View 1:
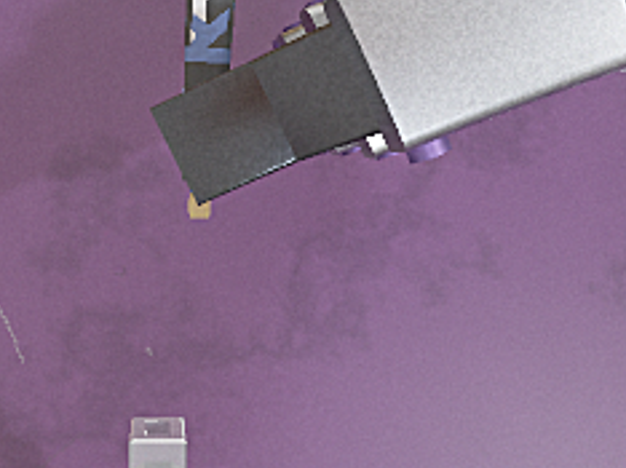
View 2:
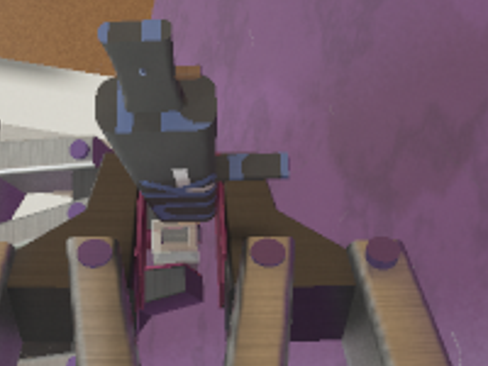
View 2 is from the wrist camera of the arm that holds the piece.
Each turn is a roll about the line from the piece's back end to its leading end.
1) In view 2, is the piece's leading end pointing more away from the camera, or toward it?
away
